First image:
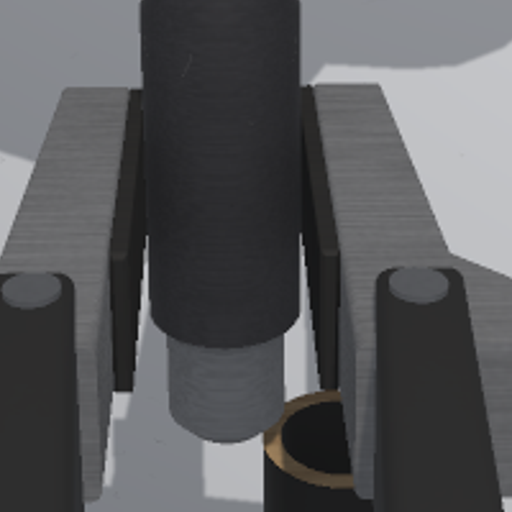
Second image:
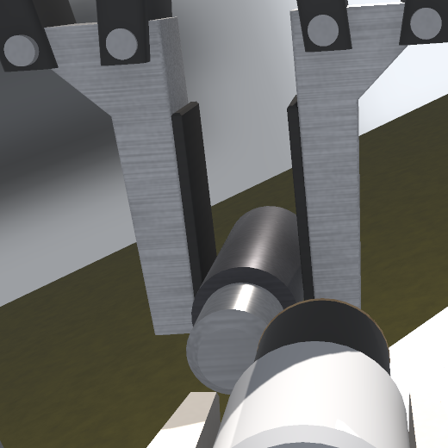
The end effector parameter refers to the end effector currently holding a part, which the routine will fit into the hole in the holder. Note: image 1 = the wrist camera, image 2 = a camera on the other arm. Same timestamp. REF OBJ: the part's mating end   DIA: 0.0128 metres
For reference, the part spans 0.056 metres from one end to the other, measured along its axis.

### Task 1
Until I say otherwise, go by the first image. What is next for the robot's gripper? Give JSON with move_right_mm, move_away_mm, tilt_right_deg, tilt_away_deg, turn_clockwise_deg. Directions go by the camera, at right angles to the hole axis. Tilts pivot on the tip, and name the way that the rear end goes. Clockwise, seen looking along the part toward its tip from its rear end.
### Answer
{"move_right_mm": 12.6, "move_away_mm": 0.5, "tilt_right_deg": 0, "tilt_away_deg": 0, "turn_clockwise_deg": 0}
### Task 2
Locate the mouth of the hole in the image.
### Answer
[341, 436]
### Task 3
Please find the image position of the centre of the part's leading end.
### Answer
[227, 418]
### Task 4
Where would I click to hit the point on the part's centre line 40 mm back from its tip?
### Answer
[221, 83]
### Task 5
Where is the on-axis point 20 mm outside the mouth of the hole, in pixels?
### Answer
[342, 276]
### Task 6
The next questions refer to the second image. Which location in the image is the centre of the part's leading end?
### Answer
[230, 359]
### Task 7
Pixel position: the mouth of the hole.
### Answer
[323, 361]
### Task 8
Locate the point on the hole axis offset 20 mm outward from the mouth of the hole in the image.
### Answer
[329, 303]
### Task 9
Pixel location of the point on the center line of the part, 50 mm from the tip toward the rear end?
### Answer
[271, 244]
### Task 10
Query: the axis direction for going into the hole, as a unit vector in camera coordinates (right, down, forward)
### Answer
[0.00, 0.25, -0.97]
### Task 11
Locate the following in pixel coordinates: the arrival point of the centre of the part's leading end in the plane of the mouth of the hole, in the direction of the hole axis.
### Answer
[227, 367]
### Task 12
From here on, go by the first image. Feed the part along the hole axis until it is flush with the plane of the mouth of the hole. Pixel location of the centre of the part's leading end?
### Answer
[227, 437]
